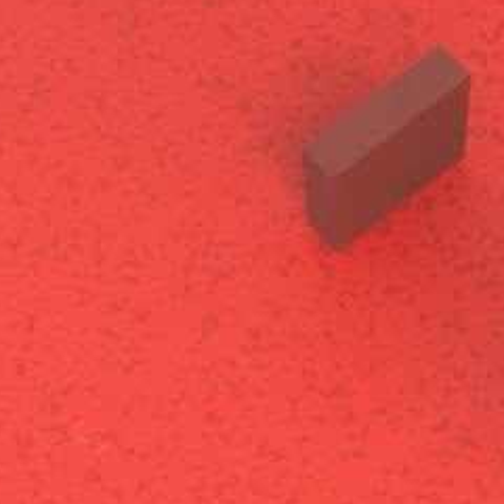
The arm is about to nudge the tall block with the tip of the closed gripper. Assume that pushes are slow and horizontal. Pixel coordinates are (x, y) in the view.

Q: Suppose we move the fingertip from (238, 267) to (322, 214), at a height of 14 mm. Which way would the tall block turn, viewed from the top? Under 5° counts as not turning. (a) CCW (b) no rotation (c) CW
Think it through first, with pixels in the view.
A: In the view, it goes mostly right.
The center of mass is at (387, 151). Projected to the push's height, it's at (387, 174).
The push's line passes through the center of mass.
Pushing right, through the center of mass, slides it with almost no turn.
Answer: b
